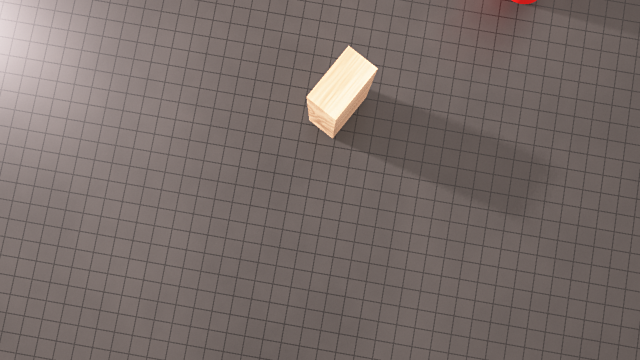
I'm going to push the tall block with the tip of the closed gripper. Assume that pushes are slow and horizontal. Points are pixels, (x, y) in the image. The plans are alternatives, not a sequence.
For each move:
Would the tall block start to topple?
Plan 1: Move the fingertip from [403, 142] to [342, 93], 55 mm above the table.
Yes.
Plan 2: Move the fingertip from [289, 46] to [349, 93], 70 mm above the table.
Yes.
